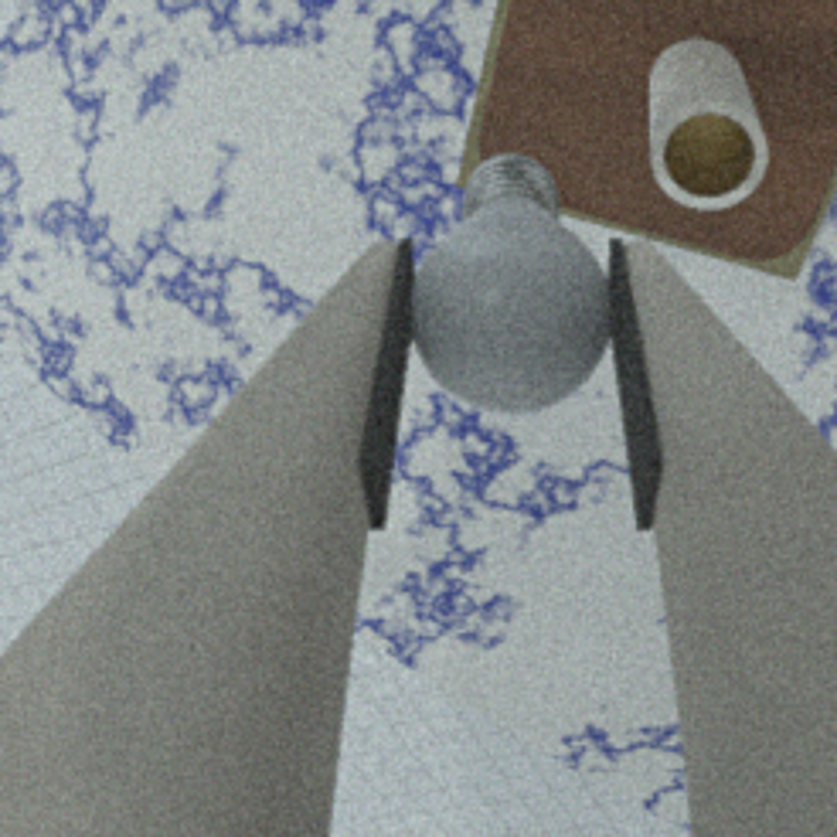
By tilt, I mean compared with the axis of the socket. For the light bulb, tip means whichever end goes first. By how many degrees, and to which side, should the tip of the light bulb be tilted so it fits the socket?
8° to the right
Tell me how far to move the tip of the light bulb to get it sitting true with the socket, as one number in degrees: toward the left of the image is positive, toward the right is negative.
-8°
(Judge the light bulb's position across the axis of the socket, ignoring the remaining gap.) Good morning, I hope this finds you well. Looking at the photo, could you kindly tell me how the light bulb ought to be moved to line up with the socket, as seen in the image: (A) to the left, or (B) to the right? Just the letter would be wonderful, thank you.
B
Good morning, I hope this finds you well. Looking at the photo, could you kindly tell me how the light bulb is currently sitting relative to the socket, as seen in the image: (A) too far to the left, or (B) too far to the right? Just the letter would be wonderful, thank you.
A
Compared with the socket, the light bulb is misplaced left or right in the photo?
Left
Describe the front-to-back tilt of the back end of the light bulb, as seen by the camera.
Leaning away from the camera
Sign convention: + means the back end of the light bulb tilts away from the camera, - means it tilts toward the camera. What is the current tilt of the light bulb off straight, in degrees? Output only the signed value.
+4
